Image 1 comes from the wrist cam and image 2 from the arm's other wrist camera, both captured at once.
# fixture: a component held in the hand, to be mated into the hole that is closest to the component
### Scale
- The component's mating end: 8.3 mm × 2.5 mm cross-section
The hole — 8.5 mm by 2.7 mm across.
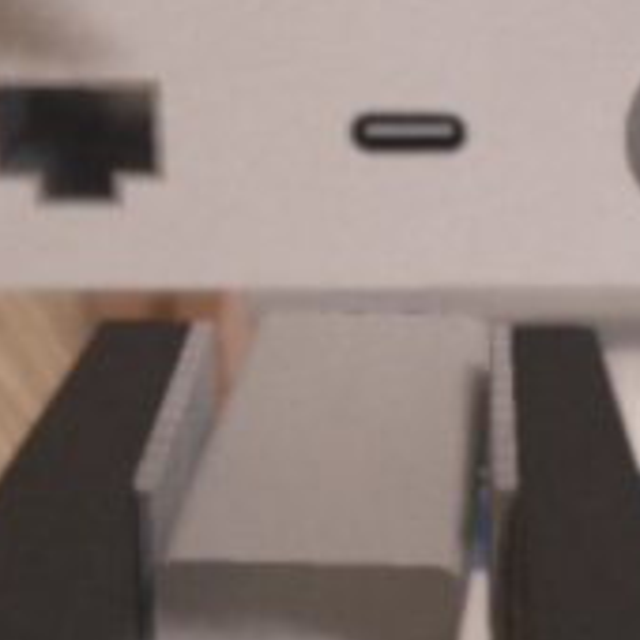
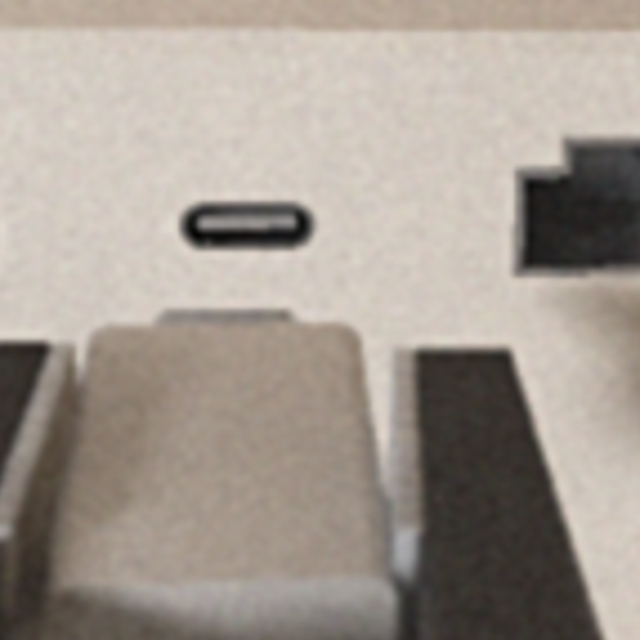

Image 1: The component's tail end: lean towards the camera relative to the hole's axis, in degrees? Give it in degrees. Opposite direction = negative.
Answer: -1
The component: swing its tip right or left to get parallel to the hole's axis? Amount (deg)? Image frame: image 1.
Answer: left, 2°
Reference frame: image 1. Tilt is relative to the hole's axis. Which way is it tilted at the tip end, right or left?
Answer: right
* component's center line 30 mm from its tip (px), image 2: (223, 579)
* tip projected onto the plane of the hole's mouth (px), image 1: (411, 176)
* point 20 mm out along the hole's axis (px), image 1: (392, 219)
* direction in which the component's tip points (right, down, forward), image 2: [-0.20, -0.31, 0.93]
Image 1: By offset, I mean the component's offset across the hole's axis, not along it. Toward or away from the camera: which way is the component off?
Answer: Away from the camera
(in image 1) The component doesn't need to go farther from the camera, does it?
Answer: No, it doesn't.
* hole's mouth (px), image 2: (247, 226)
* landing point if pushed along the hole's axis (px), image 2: (243, 176)
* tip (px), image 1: (388, 312)
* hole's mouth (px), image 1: (408, 133)
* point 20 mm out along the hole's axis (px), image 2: (236, 334)
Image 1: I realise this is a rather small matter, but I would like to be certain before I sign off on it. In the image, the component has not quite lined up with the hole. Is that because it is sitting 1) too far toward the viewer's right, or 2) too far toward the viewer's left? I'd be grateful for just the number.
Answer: 1
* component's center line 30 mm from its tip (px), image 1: (325, 553)
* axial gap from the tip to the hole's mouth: 28 mm
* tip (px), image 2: (226, 327)
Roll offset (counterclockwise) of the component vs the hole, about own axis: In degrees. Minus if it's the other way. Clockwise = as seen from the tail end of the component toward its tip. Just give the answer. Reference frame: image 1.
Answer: -2
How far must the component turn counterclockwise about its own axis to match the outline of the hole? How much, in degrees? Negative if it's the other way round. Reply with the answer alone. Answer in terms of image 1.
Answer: 2
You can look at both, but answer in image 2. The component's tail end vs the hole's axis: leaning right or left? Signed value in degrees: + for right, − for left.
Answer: 2
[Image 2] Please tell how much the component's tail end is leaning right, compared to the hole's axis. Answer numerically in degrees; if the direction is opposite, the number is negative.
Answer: 2
